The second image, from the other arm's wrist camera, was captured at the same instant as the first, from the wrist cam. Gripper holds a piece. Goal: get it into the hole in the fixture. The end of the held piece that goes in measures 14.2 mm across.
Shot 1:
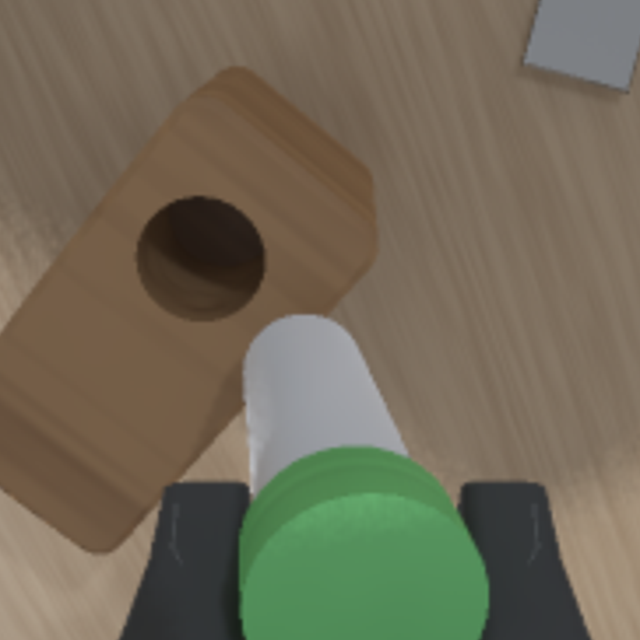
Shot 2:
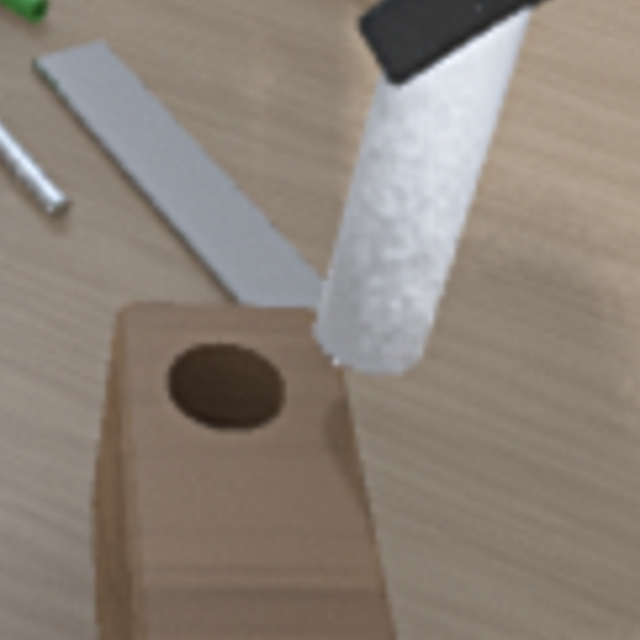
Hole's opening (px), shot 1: (200, 260)
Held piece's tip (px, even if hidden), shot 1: (302, 370)
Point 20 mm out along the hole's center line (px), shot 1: (176, 308)
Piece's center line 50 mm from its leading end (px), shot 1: (348, 542)
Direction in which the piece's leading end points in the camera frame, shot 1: [-0.11, -0.30, 0.95]
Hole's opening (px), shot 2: (226, 386)
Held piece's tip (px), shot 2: (366, 345)
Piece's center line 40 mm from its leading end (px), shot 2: (447, 64)
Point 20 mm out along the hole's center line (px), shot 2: (250, 277)
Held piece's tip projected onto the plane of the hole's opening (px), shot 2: (352, 390)
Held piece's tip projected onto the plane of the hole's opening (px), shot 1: (305, 345)
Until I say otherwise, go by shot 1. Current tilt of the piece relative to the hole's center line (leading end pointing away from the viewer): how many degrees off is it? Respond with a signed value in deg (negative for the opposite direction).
6.9
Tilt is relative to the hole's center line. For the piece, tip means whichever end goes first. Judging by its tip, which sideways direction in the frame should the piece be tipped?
Right
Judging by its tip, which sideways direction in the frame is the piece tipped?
Left
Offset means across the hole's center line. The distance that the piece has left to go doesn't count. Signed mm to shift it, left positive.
15.7 mm
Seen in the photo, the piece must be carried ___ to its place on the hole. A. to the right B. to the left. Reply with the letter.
B
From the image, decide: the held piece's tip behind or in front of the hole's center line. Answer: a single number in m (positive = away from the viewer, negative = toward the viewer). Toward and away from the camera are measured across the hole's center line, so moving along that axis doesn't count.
0.0071
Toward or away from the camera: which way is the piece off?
Away from the camera
